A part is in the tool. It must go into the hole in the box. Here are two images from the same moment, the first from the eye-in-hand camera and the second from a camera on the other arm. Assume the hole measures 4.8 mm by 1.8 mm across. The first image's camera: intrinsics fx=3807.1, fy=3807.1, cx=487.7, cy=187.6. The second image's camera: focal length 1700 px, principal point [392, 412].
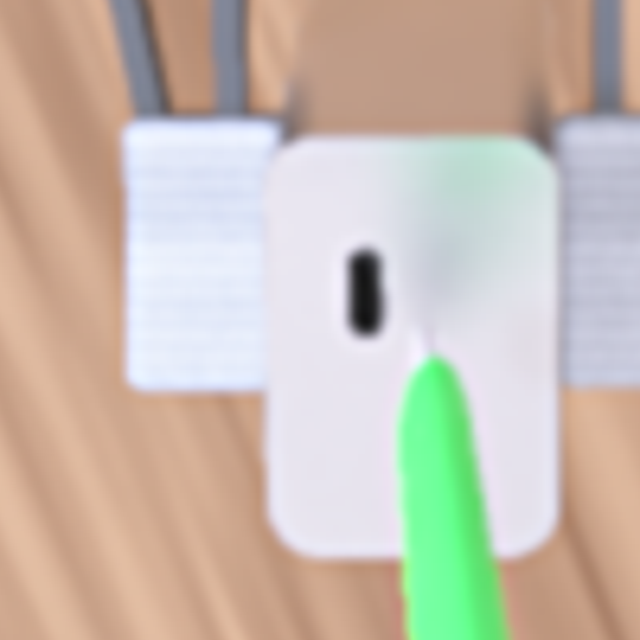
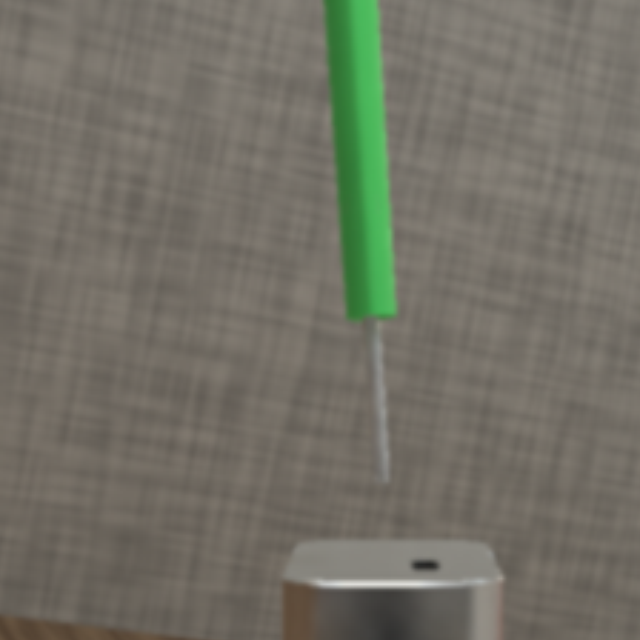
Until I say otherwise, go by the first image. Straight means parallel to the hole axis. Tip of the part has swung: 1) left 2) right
1
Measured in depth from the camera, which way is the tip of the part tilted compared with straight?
Toward the camera
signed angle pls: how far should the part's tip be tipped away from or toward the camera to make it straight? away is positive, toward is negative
+2°
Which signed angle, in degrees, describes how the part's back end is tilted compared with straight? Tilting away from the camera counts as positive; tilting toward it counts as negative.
+2°
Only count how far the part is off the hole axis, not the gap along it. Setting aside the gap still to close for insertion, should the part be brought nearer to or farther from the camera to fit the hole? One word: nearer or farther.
nearer
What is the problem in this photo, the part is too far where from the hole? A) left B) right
B
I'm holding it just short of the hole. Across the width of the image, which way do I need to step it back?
To the left.
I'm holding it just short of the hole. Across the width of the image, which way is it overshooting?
To the right.
